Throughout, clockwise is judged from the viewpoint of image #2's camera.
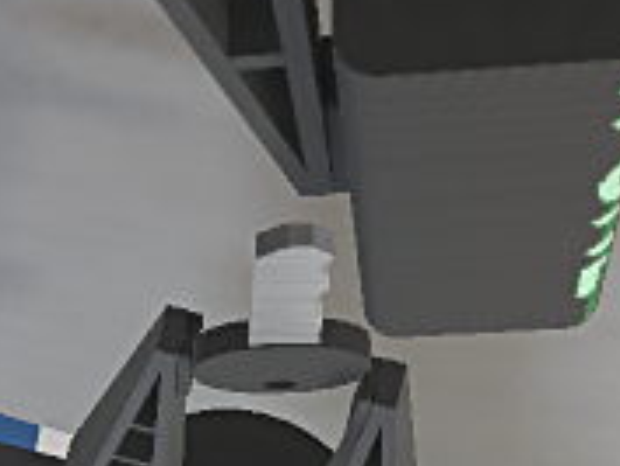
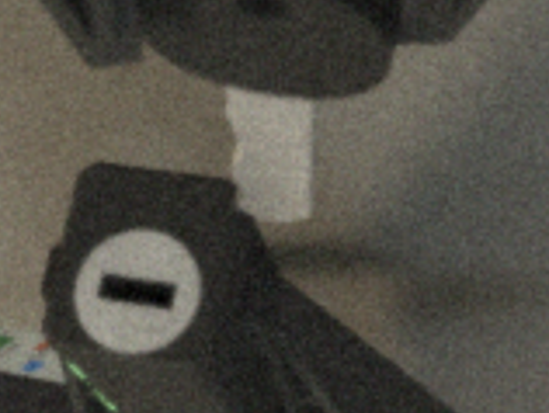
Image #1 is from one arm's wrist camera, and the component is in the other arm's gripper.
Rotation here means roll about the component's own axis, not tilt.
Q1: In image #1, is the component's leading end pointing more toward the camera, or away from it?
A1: Toward
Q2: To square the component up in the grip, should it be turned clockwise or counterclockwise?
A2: Counterclockwise
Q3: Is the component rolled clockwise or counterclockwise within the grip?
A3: Clockwise
